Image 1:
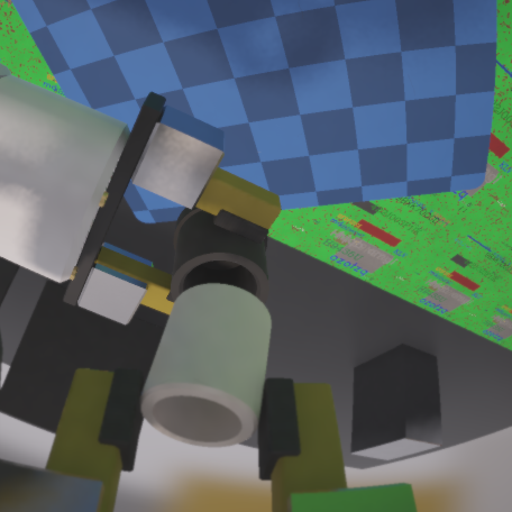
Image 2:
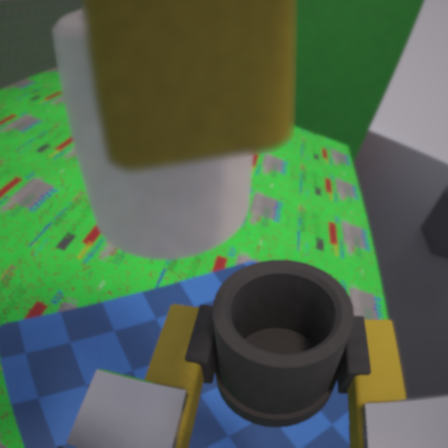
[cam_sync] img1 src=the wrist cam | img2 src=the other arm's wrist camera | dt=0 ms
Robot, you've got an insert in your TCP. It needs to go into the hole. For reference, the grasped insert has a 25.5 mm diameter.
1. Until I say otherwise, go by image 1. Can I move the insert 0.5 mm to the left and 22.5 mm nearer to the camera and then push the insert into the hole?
No. That move goes the wrong way. Swing the insert's tail end 9° to the right, pivoting on its leading end. Move the insert 0.5 mm to the left and 22.5 mm further from the camera. Then slide it straight in.
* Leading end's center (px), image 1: [221, 320]
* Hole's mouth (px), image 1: [219, 291]
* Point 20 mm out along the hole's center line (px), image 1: [218, 334]
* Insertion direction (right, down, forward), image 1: [0.10, -0.53, 0.84]
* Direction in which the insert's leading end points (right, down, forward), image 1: [0.25, -0.52, 0.81]
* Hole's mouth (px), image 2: [284, 306]
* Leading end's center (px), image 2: [170, 198]
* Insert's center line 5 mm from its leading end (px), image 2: [167, 173]
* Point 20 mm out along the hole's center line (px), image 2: [290, 243]
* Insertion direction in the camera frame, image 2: [-0.03, 0.87, 0.50]
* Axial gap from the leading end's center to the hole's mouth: 34.9 mm
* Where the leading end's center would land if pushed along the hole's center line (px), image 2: [192, 329]
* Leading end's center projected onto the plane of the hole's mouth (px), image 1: [221, 239]
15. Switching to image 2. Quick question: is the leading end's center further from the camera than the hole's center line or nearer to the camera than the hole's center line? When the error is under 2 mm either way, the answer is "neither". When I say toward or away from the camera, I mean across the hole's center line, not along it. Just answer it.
Nearer
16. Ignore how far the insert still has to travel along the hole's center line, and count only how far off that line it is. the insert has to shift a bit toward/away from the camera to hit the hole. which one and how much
away, 6.4 mm
